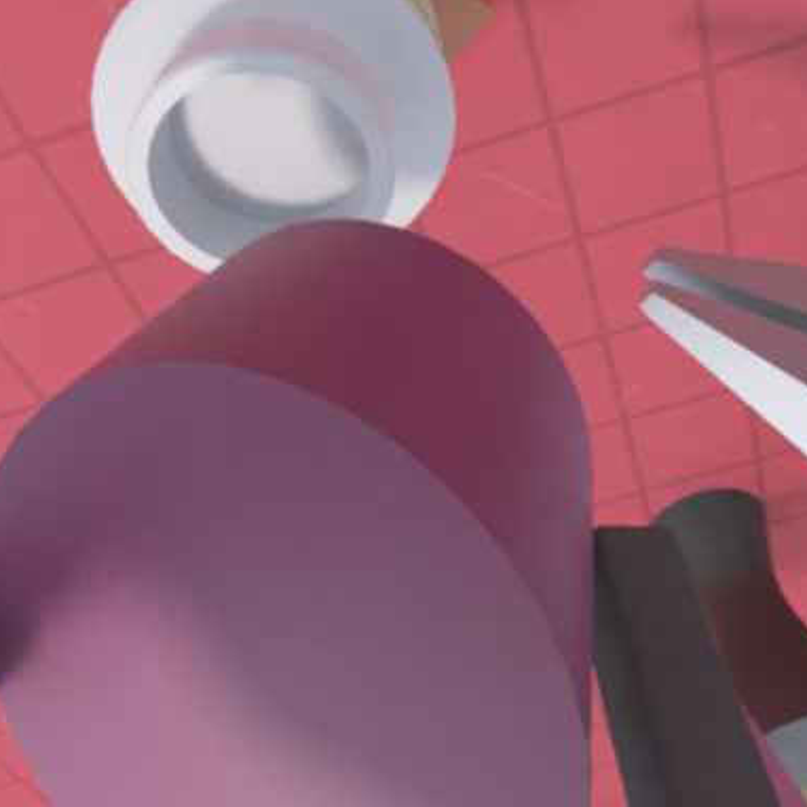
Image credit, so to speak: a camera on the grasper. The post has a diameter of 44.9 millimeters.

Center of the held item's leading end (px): (364, 429)
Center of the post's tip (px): (258, 176)
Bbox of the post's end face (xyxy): [128, 54, 390, 283]
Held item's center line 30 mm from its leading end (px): (248, 660)
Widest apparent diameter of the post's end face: 263 px
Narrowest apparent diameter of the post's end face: 226 px
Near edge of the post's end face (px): (270, 55)
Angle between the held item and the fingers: 22.7 degrees
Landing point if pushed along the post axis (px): (365, 221)

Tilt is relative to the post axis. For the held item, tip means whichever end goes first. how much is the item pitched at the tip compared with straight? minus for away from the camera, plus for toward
-12.6°

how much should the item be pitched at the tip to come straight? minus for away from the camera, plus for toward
+12.6°

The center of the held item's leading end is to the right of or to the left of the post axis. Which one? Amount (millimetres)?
Right, 18.4 mm

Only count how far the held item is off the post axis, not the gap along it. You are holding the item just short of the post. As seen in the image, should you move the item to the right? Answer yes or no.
No

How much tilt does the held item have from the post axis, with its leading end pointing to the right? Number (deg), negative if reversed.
18.9

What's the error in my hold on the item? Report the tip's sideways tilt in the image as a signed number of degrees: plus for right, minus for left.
18.9°

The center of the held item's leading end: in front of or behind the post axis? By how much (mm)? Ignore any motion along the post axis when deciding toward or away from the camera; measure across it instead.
Behind, 6.3 mm

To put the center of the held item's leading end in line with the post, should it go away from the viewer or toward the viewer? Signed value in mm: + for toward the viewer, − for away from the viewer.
6.3
